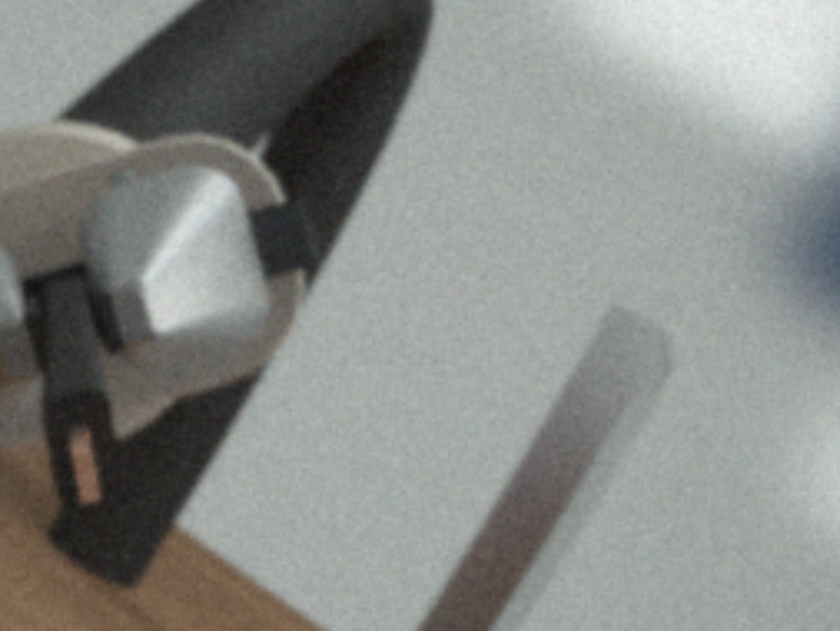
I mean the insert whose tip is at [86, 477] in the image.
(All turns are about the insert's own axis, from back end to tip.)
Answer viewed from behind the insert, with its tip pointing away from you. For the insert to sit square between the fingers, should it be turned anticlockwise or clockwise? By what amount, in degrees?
Clockwise, 7°
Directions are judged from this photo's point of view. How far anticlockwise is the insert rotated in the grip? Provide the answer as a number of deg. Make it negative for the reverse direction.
-7
